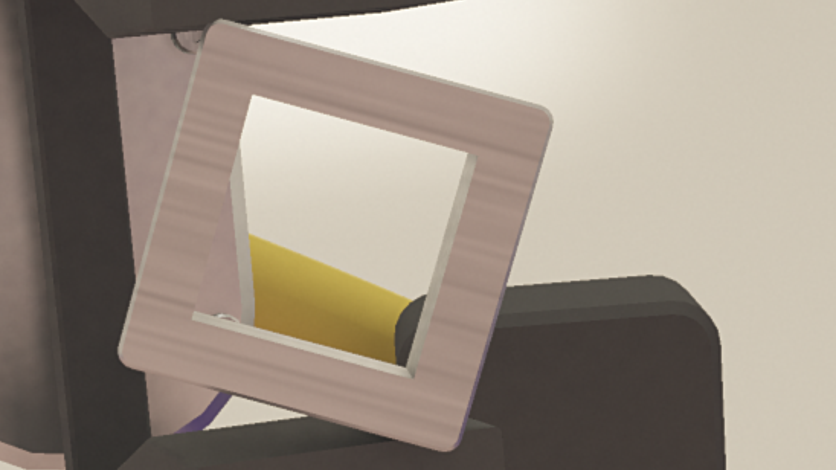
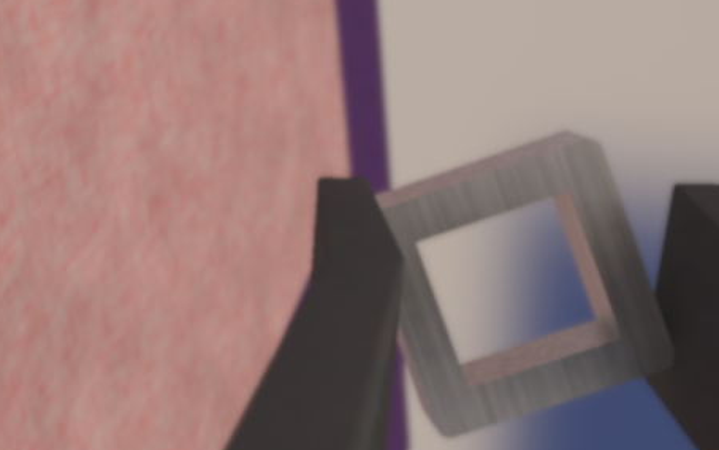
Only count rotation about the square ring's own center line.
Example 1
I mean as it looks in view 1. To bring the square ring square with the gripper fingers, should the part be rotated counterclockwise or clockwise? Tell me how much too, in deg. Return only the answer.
Counterclockwise, 21°
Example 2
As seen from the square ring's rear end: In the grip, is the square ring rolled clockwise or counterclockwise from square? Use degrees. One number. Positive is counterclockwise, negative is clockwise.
21
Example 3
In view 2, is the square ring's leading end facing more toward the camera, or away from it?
Away
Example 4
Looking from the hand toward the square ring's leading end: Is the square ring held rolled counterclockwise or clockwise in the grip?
Counterclockwise
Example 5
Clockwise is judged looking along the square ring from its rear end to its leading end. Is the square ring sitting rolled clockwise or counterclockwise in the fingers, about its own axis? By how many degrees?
Counterclockwise, 21°
